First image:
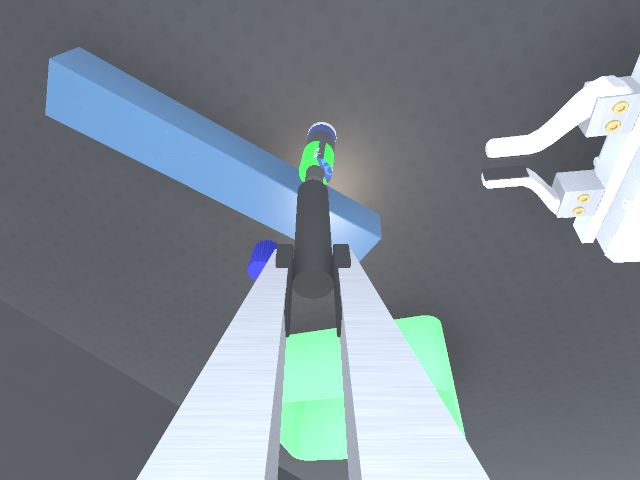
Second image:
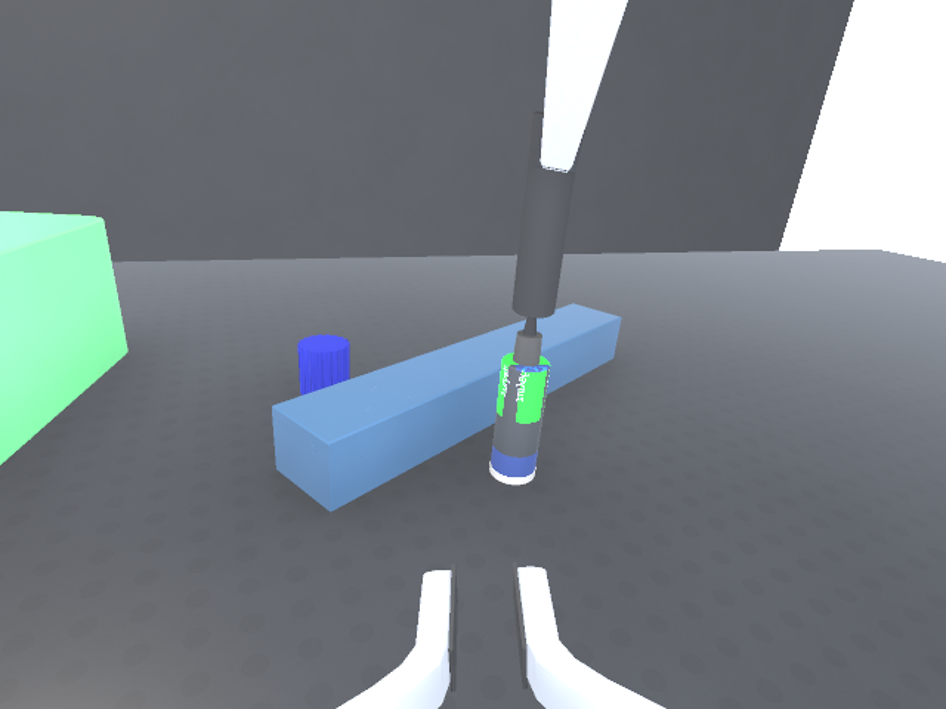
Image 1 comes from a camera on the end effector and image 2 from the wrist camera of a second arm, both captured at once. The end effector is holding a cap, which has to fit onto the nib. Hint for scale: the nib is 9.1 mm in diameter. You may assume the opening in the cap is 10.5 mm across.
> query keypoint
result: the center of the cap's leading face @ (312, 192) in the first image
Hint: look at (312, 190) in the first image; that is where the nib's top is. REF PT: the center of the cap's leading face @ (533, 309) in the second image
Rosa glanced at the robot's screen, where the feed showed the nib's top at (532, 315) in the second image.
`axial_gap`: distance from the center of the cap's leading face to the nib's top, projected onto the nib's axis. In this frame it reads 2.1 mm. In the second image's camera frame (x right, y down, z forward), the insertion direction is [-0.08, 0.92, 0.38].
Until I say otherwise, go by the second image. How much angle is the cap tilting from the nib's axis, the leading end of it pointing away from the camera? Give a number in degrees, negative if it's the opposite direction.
6
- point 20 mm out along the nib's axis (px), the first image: (307, 216)
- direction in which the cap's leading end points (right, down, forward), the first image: [0.00, -0.65, 0.76]
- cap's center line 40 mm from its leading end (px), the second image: (549, 179)
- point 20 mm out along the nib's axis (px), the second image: (539, 253)
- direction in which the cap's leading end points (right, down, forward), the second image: [-0.06, 0.88, 0.47]
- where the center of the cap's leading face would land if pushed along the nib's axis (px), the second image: (532, 315)
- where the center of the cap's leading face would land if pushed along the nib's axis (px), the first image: (313, 190)

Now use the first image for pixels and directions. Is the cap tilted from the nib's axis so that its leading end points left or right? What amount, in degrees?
left, 5 degrees

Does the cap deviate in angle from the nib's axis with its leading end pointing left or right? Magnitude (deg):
left, 5 degrees

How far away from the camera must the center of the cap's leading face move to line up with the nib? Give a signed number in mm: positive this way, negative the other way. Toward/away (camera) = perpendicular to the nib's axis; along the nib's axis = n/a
0.3
